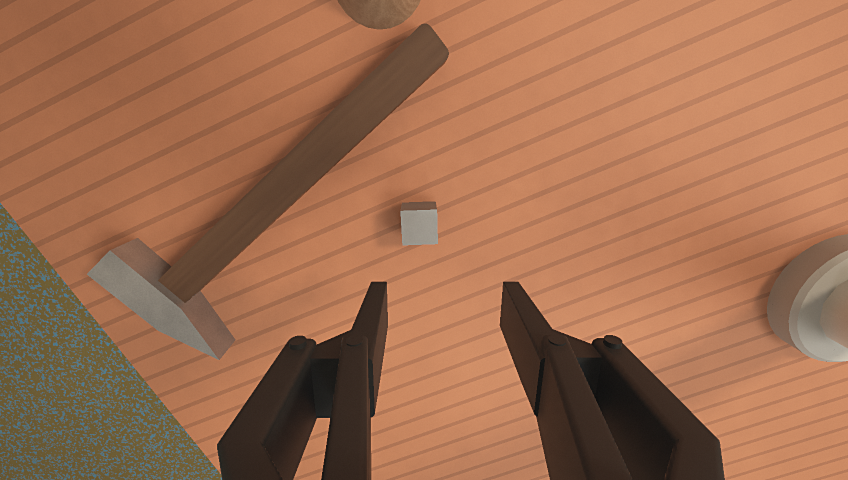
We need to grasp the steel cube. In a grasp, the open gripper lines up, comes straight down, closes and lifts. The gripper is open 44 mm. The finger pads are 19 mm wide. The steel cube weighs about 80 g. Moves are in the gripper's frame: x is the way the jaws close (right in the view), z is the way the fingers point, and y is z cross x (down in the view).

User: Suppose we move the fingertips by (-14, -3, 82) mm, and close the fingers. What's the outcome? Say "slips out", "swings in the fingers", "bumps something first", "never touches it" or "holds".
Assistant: never touches it

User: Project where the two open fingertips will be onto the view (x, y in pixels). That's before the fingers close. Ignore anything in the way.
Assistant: (374, 232) and (449, 232)
